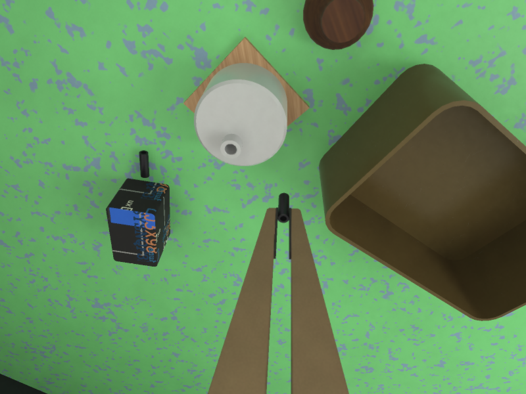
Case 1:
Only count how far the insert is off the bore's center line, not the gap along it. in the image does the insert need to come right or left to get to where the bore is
left
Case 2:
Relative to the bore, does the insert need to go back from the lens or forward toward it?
Forward toward the lens, 23 mm.
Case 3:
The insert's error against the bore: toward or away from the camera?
Away
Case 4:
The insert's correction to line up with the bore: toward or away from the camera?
Toward
